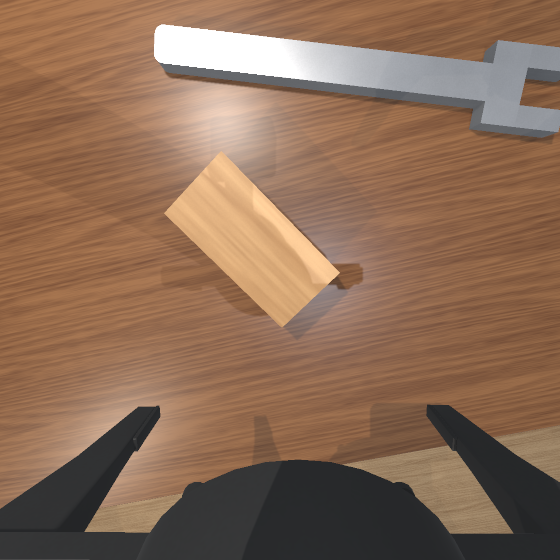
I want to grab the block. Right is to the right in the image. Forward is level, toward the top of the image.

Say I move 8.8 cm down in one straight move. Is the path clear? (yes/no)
yes

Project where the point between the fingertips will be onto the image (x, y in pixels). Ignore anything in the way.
(289, 329)
